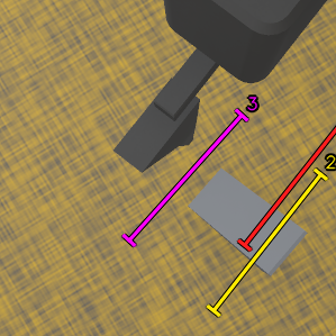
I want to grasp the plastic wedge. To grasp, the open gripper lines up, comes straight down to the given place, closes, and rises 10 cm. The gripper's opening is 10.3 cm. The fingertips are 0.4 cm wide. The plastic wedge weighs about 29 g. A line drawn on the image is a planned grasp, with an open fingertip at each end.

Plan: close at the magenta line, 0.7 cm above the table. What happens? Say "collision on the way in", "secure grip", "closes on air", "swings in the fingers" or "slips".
closes on air
